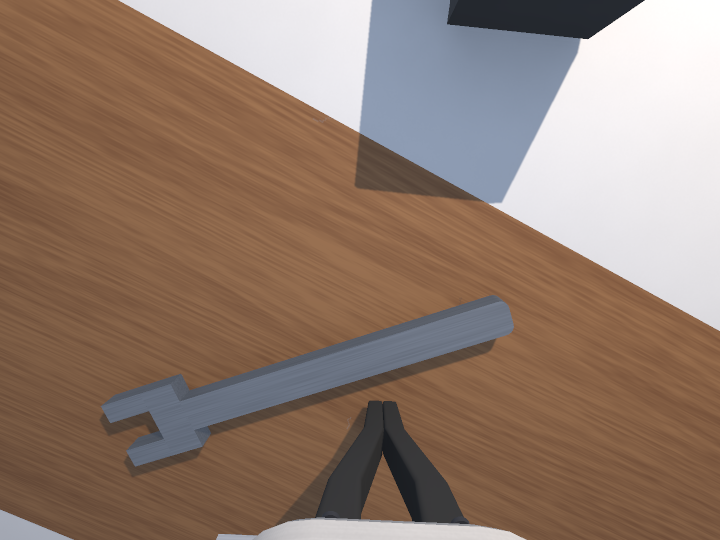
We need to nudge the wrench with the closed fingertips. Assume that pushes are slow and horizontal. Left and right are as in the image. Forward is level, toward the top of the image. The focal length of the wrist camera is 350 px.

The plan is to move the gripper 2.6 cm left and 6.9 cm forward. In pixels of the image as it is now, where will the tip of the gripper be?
[323, 274]

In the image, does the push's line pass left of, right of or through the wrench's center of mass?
Right of it

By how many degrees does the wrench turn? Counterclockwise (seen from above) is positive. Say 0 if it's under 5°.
34

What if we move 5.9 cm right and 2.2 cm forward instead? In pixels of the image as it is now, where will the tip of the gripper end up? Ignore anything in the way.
[511, 374]

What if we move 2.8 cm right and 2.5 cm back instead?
[437, 460]

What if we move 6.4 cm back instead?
[380, 524]
